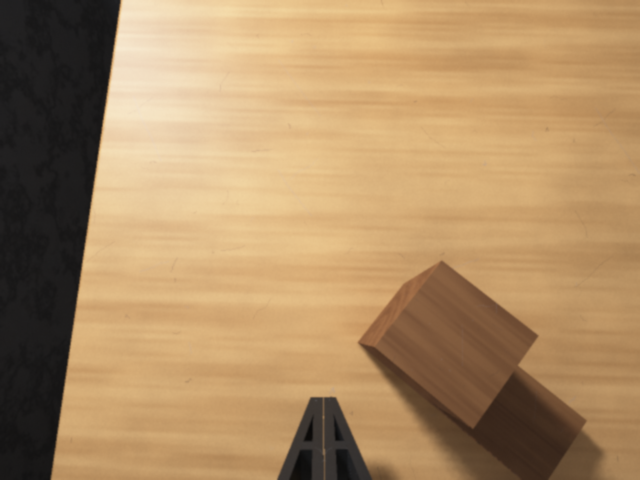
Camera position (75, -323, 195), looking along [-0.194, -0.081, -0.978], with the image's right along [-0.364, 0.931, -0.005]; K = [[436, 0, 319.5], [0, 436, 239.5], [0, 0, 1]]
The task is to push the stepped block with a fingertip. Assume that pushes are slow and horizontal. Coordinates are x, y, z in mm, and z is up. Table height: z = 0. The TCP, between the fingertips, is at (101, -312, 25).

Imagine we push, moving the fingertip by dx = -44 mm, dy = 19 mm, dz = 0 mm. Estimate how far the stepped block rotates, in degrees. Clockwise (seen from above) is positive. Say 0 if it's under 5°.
27
